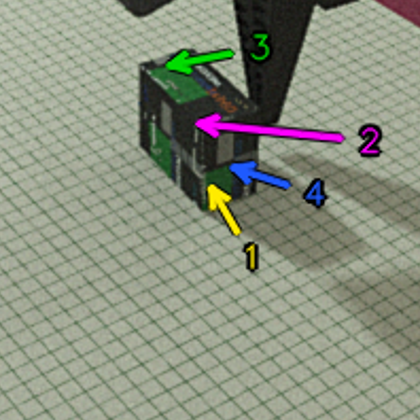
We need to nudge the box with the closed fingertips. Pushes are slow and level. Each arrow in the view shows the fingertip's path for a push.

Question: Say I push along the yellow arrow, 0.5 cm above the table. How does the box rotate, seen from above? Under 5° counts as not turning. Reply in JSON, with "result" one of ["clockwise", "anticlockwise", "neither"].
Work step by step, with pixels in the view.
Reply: The push goes from (237, 231) to (211, 188).
In the view, it goes mostly up.
The center of mass is at (197, 128). Projected to the push's height, it's at (196, 161).
The push's line passes through the center of mass.
Pushing up, through the center of mass, slides it with almost no turn.
Answer: {"result": "neither"}
